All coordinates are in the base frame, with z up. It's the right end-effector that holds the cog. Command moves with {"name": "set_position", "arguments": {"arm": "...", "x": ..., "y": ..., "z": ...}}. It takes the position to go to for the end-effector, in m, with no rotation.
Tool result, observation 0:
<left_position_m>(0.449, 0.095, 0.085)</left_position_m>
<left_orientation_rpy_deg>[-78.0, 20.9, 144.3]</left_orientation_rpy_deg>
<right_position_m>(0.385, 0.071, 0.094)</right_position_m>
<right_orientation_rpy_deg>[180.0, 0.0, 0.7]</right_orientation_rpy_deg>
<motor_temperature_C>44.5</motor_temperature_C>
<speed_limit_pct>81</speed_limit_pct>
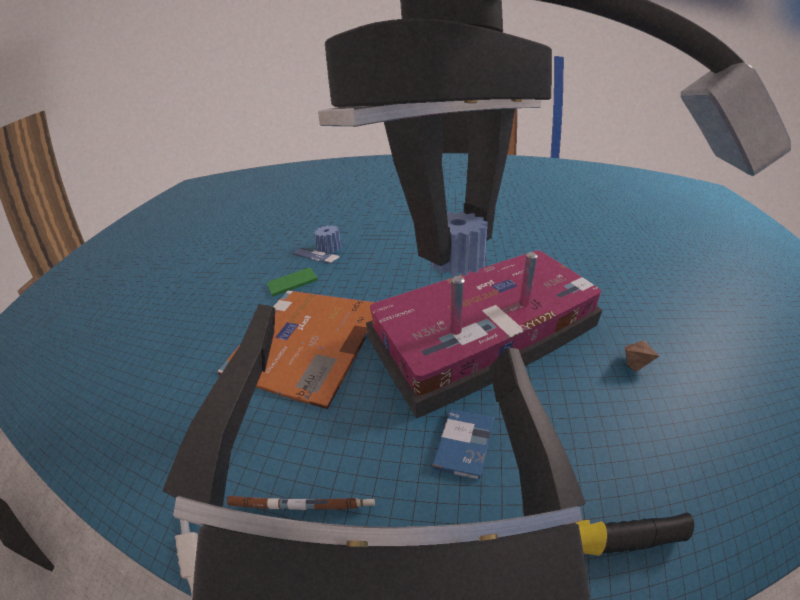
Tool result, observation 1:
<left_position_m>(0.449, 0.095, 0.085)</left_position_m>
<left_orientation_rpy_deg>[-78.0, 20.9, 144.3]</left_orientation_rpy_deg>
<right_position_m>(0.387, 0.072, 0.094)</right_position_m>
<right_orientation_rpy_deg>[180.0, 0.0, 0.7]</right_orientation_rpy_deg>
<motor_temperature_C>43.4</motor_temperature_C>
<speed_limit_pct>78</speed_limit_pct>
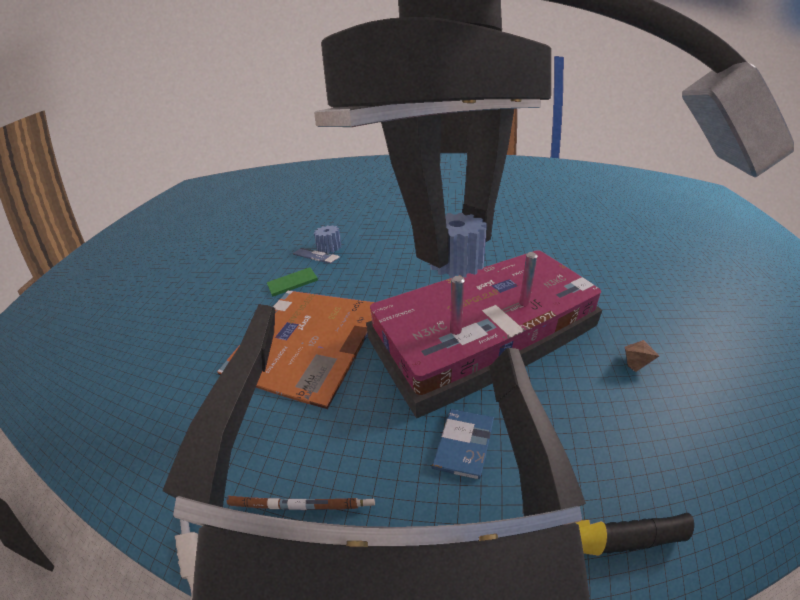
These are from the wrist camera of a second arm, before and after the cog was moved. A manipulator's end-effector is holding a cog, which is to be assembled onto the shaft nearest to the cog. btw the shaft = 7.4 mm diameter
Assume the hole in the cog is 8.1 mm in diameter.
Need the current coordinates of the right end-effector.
(0.387, 0.072, 0.094)

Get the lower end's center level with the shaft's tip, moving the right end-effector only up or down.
{"name": "set_position", "arguments": {"arm": "right", "x": 0.387, "y": 0.072, "z": 0.082}}

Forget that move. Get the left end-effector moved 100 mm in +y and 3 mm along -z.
{"name": "set_position", "arguments": {"arm": "left", "x": 0.449, "y": 0.195, "z": 0.082}}
